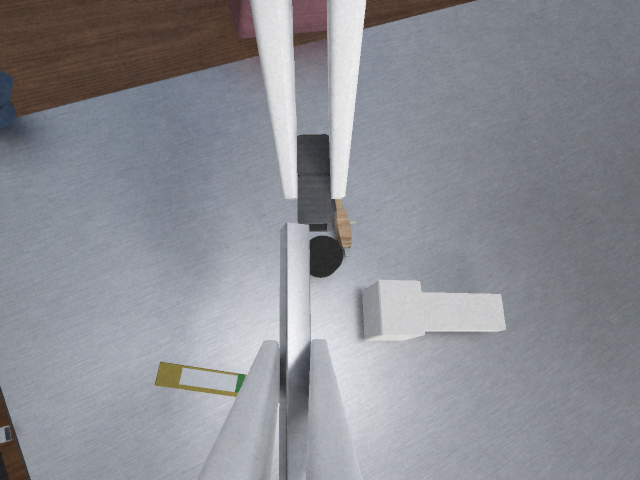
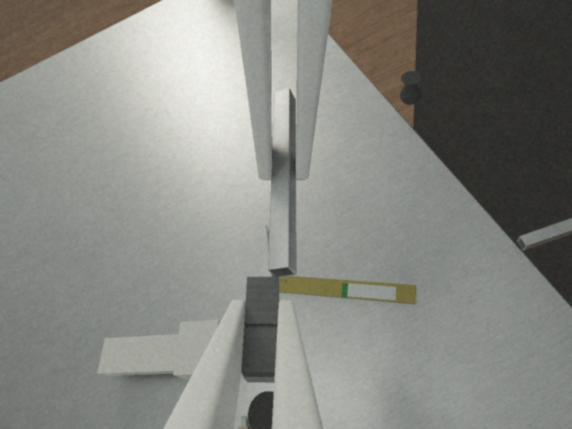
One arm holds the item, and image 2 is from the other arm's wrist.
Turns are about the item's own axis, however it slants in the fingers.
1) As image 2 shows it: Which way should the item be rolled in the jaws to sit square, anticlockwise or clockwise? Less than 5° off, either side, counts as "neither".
clockwise
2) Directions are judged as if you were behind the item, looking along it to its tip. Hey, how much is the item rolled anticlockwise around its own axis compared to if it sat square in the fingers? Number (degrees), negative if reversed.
-21
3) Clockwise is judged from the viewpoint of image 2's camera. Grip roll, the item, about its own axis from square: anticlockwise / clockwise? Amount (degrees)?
anticlockwise, 21°
